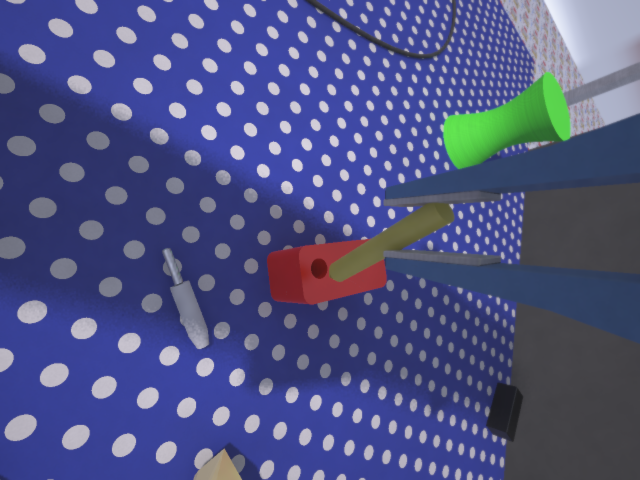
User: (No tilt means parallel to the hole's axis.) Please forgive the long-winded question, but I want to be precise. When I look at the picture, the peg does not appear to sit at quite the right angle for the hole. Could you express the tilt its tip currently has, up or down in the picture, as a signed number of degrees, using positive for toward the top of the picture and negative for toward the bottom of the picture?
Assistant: -18°

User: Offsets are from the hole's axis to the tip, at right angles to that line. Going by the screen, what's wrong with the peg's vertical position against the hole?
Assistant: It's low

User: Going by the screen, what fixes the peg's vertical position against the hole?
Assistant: Bring it higher
